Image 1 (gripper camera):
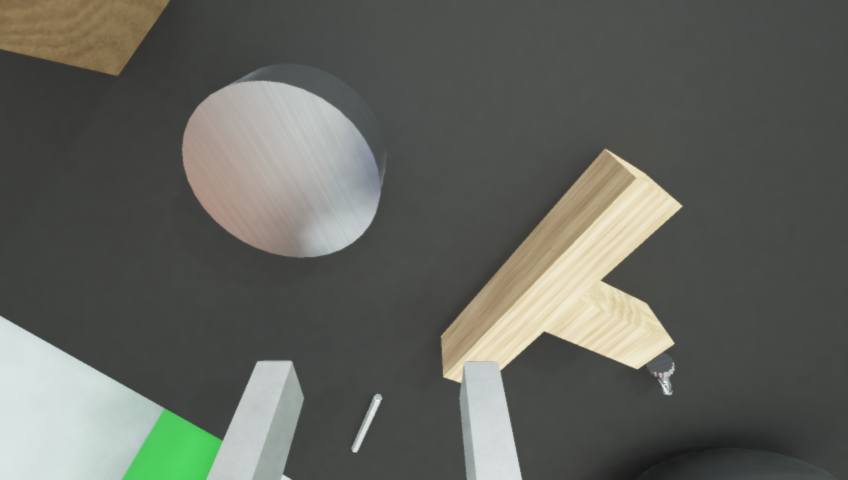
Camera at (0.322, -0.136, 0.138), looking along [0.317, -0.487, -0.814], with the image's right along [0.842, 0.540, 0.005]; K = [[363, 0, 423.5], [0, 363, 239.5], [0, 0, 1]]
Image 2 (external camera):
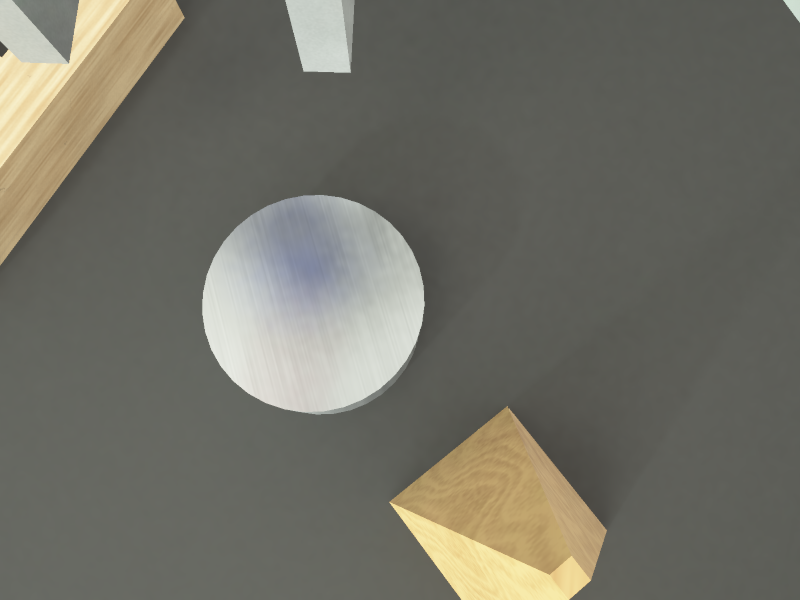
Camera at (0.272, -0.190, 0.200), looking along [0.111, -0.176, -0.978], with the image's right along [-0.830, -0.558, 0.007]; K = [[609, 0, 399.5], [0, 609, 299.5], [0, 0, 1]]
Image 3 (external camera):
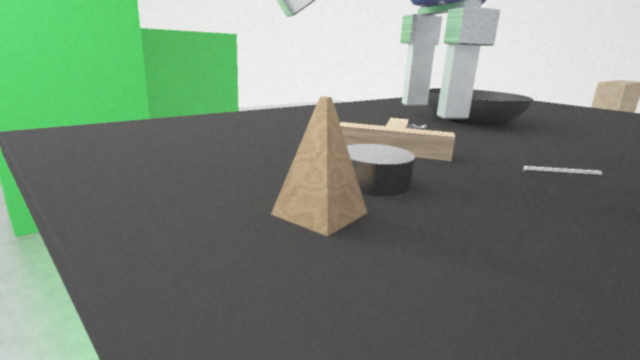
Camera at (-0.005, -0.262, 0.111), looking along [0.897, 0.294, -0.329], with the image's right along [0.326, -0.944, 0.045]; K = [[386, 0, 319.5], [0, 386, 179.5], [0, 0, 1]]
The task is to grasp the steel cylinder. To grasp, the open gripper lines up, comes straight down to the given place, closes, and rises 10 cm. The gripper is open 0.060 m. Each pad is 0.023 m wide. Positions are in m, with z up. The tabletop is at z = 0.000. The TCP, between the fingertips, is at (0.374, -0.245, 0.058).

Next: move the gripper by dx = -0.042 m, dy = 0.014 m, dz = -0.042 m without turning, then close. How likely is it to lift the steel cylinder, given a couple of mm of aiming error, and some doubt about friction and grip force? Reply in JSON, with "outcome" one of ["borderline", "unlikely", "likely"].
{"outcome": "unlikely"}
